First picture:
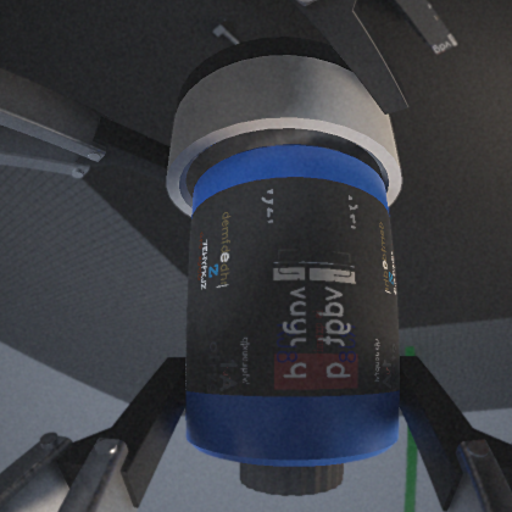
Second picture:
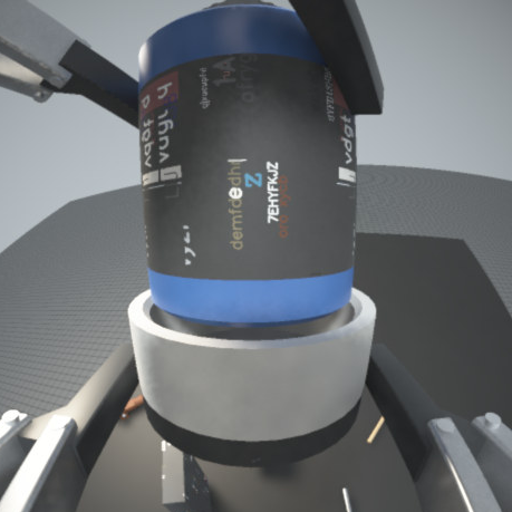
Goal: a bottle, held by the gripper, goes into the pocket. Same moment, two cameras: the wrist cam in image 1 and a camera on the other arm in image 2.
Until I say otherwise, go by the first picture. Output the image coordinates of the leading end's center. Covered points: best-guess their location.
[289, 196]
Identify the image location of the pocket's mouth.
[284, 193]
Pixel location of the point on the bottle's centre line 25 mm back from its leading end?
[291, 267]
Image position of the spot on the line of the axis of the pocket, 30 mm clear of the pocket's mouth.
[286, 280]
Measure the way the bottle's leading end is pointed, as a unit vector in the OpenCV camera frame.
[0.00, -1.00, 0.09]
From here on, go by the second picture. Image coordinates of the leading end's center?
[251, 293]
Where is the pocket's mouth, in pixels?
[252, 296]
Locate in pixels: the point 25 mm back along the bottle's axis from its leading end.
[249, 214]
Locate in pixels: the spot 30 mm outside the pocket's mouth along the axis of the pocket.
[250, 198]
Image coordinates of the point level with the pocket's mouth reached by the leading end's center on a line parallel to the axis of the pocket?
[251, 293]
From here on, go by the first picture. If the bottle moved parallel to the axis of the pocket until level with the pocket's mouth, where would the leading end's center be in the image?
[289, 195]
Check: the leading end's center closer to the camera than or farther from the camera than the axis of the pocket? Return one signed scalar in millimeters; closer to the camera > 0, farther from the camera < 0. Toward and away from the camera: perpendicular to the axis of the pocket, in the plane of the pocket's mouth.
-2
